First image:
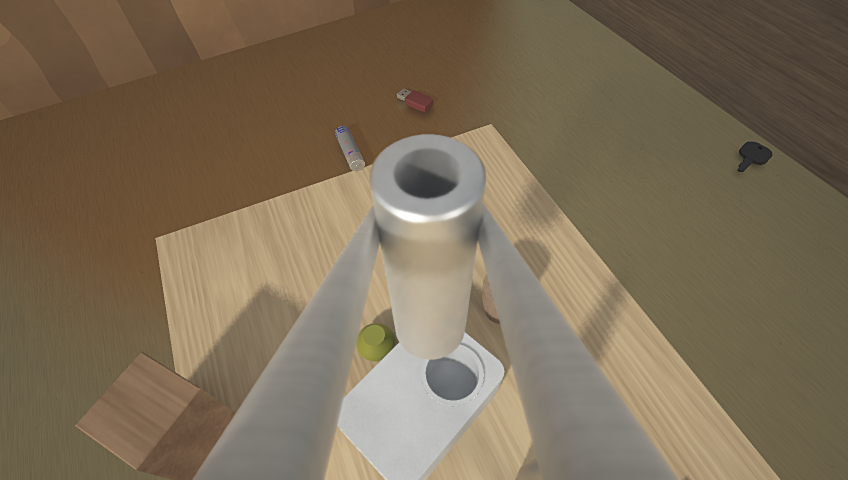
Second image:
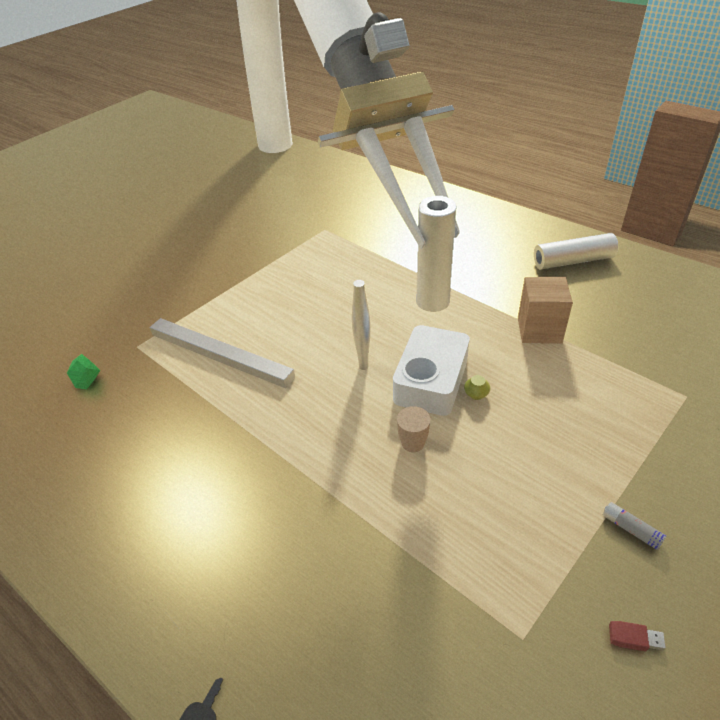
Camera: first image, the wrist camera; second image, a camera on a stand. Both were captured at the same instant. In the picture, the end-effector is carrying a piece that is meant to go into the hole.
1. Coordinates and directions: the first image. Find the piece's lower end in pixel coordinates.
(430, 325)
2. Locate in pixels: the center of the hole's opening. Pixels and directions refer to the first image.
(452, 373)
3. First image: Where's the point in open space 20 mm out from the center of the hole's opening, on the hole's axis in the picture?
(453, 361)
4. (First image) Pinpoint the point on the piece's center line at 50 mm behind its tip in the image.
(429, 270)
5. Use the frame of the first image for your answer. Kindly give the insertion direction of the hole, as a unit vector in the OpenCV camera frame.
[0.02, 0.57, 0.82]
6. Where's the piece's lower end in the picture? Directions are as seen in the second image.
(432, 301)
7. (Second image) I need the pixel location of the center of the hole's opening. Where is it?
(420, 368)
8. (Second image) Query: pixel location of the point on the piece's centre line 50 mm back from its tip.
(435, 257)
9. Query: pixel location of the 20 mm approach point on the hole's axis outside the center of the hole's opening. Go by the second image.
(421, 354)
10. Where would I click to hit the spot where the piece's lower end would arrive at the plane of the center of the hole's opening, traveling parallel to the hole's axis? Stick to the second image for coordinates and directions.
(430, 362)
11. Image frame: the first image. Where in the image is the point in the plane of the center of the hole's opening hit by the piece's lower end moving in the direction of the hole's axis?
(431, 380)
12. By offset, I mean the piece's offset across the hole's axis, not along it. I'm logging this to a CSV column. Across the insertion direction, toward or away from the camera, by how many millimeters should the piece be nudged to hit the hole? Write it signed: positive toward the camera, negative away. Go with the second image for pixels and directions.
10.2
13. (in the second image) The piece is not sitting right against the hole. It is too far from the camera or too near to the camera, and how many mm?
Too far from the camera, by 10.2 mm.
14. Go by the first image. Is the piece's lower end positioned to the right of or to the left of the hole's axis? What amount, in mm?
left, 12.7 mm
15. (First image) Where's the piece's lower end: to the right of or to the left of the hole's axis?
left
